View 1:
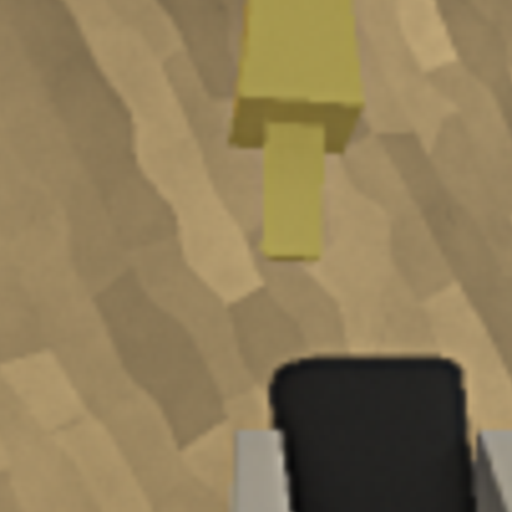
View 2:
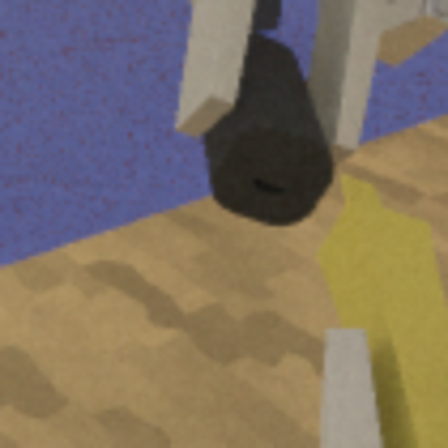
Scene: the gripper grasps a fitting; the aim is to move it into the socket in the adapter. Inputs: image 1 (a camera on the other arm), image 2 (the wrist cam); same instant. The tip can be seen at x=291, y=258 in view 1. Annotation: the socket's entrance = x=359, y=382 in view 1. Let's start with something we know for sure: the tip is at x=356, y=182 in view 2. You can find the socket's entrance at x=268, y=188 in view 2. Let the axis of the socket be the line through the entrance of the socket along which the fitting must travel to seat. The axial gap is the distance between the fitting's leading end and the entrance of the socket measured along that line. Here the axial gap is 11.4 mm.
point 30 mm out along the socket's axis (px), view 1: x=345, y=164
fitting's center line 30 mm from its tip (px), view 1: x=294, y=39
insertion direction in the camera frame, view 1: [0.00, 0.94, -0.35]
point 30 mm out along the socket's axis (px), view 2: x=292, y=286
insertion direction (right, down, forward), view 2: [-0.12, -0.59, 0.80]
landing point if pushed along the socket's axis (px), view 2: x=343, y=150
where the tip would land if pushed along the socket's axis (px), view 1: x=295, y=352
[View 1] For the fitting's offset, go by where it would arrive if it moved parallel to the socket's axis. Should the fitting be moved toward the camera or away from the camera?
away from the camera
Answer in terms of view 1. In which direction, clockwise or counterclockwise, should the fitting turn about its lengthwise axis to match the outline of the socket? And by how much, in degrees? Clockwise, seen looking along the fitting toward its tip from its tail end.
Can't tell exactly from this view: somewhere between 19.0° clockwise and 11.0° counterclockwise. A closer look or another angle would help.
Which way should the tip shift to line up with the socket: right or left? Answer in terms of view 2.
left
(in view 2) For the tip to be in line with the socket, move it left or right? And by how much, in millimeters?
left, 16.1 mm
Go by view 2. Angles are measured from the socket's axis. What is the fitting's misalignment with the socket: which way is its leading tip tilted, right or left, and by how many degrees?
Right, 2.9 degrees
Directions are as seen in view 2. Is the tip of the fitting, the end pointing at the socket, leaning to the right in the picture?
Yes
